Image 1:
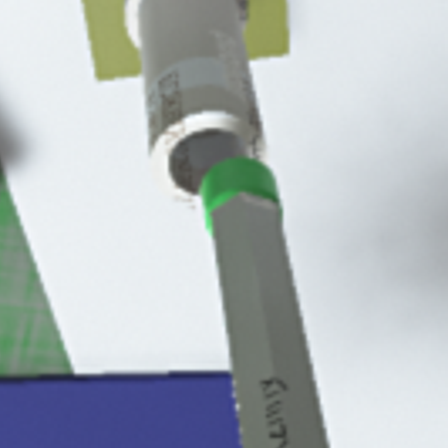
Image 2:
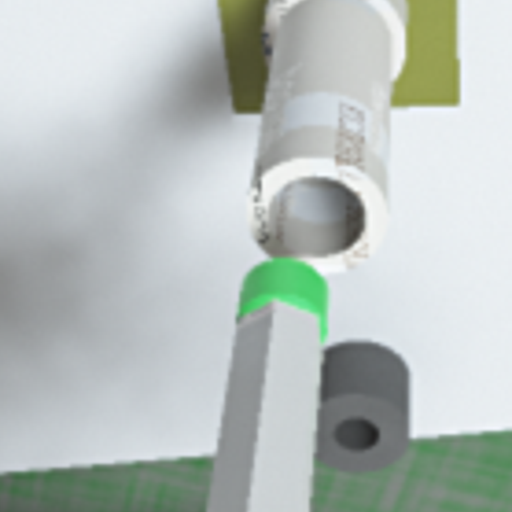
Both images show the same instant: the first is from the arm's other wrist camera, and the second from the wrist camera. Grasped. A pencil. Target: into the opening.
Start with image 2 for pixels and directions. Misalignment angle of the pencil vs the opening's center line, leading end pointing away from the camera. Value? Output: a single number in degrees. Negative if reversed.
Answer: 0.0

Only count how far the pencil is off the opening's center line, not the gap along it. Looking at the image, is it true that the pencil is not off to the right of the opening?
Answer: Yes

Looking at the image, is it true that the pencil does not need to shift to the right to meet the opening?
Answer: No

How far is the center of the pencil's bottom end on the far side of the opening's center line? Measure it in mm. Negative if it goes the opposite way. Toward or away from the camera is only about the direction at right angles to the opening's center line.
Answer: 4

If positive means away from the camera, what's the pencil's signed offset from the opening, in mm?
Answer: +4 mm
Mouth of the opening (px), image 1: (209, 163)
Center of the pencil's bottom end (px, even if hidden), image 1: (238, 184)
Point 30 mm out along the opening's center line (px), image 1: (229, 293)
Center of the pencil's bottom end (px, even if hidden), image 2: (286, 288)
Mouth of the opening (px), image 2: (317, 217)
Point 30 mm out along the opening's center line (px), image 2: (301, 375)
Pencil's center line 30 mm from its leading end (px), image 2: (264, 464)
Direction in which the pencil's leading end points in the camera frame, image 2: [0.00, -0.62, 0.78]
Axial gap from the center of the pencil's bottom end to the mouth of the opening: 10 mm
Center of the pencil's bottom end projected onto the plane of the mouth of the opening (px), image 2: (292, 238)
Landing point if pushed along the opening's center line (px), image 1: (230, 143)
